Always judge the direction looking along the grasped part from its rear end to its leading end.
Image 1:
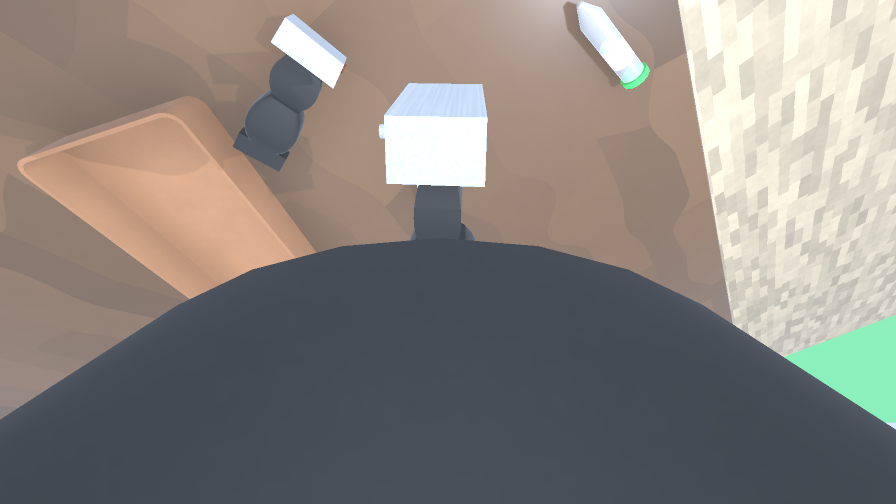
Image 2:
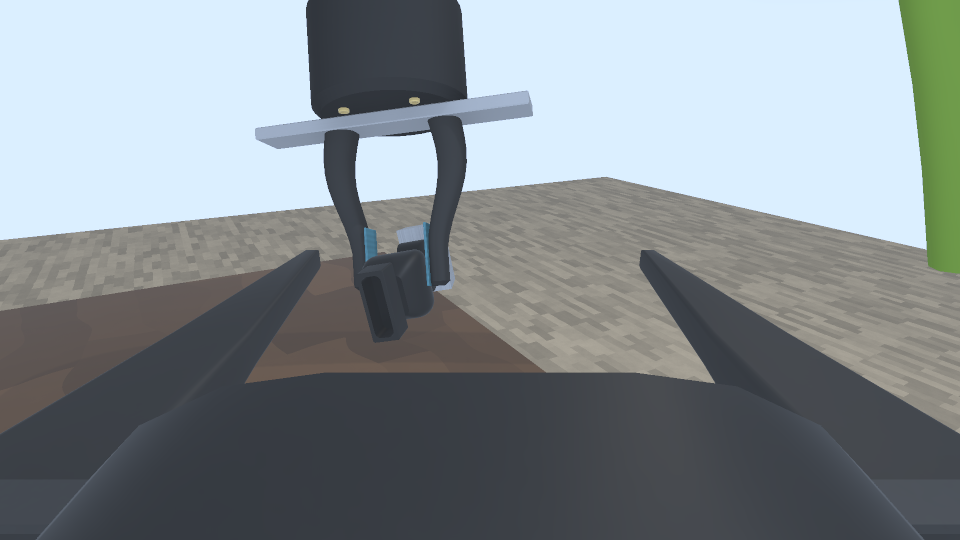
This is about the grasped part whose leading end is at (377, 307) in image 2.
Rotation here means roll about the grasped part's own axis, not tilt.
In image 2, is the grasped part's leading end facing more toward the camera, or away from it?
Toward
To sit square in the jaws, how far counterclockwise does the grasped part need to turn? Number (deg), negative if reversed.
+4
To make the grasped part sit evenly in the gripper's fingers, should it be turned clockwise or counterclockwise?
Counterclockwise
